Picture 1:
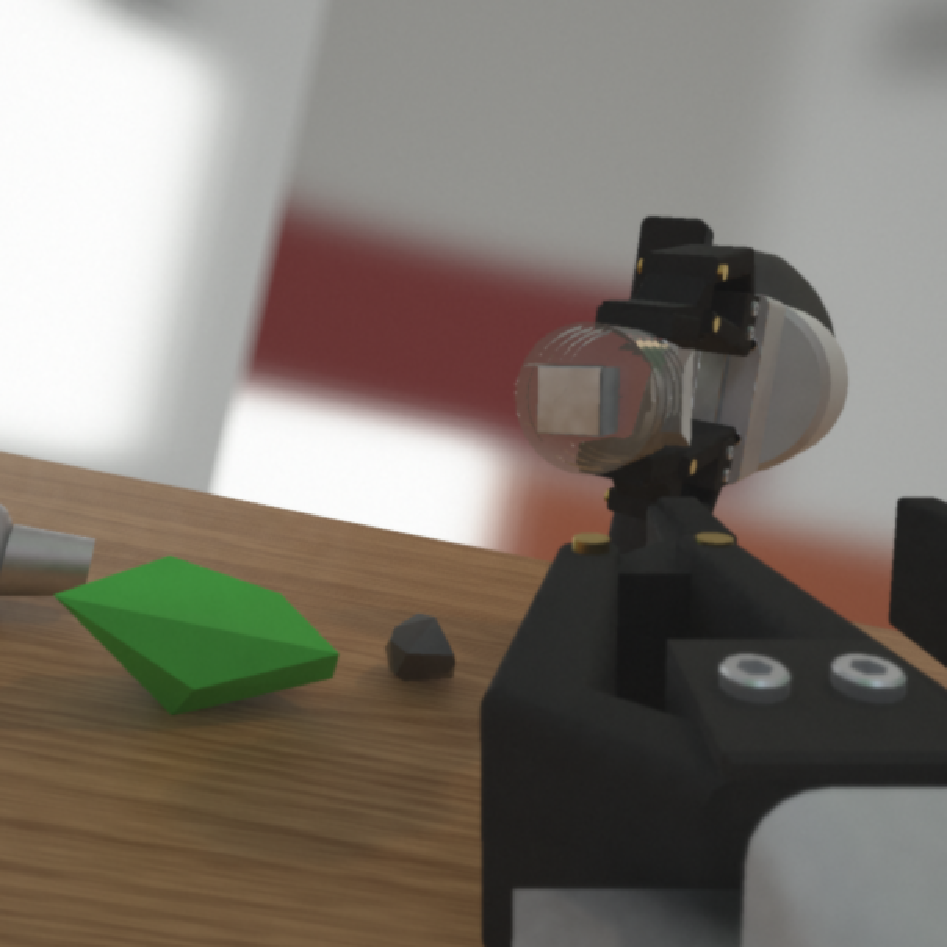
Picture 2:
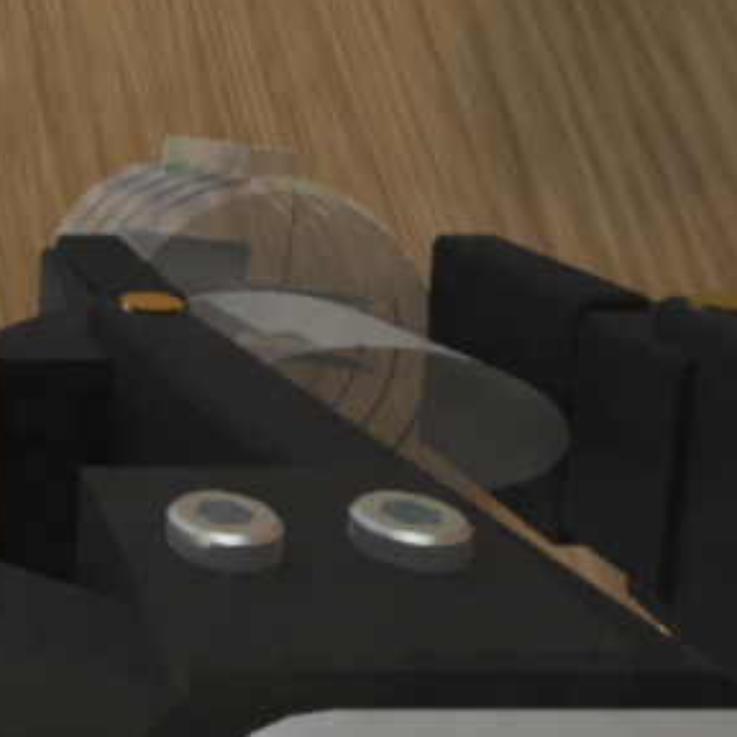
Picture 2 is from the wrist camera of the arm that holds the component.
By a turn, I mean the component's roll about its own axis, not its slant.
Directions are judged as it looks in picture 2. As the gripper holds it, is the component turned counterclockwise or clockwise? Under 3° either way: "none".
clockwise
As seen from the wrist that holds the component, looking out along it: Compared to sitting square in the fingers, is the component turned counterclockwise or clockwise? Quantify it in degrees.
clockwise, 7°
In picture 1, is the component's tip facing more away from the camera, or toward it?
toward
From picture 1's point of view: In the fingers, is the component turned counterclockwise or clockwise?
counterclockwise
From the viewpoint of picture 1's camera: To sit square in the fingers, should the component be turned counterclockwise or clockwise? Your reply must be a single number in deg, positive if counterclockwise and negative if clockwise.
-7
